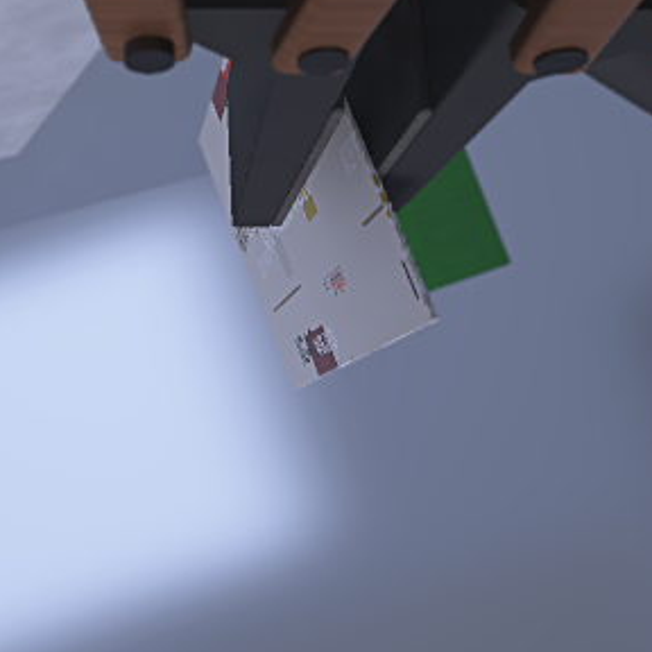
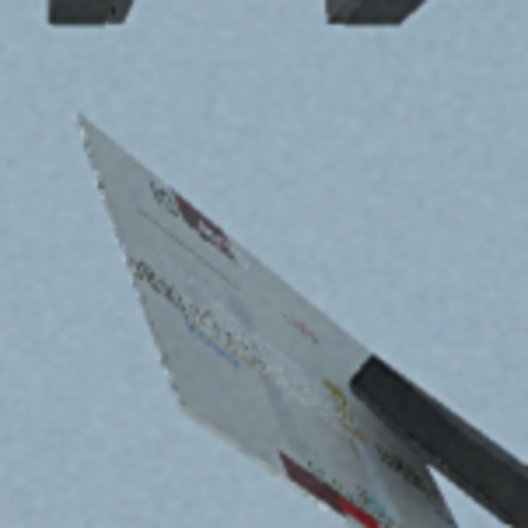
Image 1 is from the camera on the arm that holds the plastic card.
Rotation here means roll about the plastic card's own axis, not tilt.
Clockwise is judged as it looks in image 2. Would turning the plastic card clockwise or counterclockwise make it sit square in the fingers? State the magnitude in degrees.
Counterclockwise, 18.9°
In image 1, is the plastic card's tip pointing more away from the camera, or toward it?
Away
